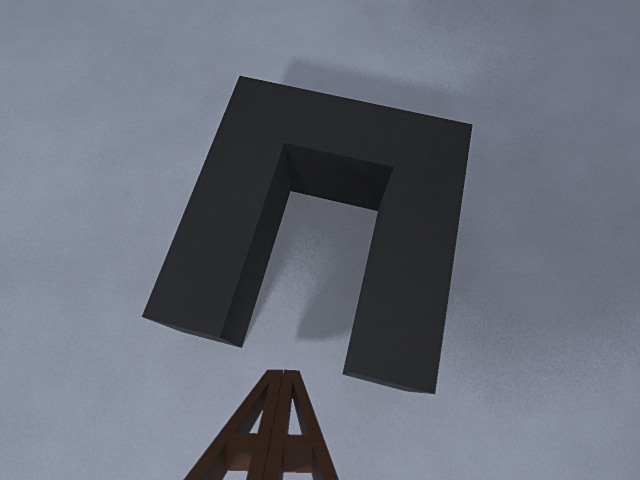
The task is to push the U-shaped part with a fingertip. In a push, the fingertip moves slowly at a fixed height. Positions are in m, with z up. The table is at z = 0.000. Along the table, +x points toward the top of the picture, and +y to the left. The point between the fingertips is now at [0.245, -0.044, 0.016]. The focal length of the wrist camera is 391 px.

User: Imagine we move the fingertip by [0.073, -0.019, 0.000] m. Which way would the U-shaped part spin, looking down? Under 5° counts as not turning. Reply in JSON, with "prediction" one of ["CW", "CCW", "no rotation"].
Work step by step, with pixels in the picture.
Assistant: The push goes from [283, 377] to [346, 153].
In the picture, it goes mostly up.
The center of mass is at [325, 217].
The push's line passes through the center of mass.
Pushing up, through the center of mass, slides it with almost no turn.
Answer: {"prediction": "no rotation"}

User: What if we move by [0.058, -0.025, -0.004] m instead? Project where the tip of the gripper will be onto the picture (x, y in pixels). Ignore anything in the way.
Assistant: [361, 197]

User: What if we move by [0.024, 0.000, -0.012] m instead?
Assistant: [288, 301]

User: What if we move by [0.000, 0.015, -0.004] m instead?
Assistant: [233, 377]
